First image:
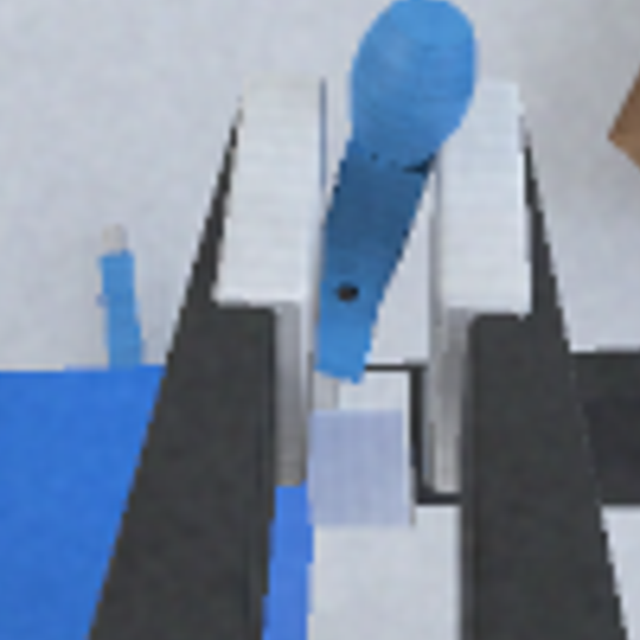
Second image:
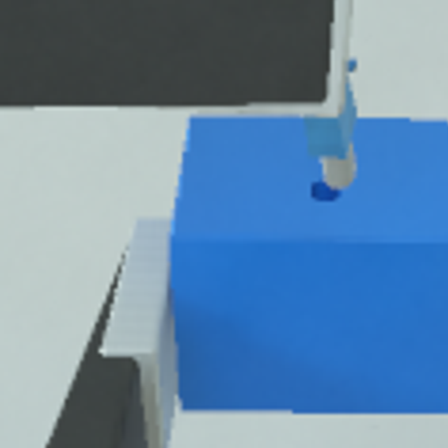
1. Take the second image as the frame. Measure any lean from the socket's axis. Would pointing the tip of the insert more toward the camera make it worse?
No

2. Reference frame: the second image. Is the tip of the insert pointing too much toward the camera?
No

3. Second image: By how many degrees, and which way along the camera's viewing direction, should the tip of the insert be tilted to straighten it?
16.3° toward the camera

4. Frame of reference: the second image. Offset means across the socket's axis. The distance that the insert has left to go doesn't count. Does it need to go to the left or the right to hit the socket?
left

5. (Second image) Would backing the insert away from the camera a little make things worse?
No

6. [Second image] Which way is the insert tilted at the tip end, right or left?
Right
